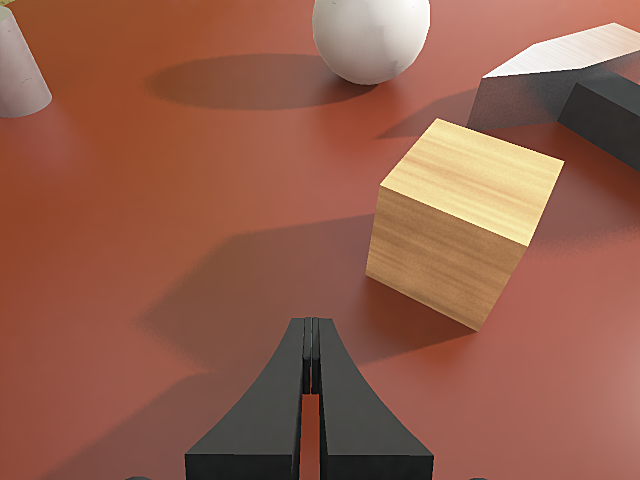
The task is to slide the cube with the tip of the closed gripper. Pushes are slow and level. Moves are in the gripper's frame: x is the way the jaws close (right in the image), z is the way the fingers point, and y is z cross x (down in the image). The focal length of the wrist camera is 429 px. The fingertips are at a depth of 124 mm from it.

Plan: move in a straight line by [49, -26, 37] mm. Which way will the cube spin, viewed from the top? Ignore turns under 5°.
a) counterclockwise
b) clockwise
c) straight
b

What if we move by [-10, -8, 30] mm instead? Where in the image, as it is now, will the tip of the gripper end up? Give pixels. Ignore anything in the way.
[283, 274]

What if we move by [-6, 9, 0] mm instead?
[290, 361]

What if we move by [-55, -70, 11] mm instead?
[118, 78]
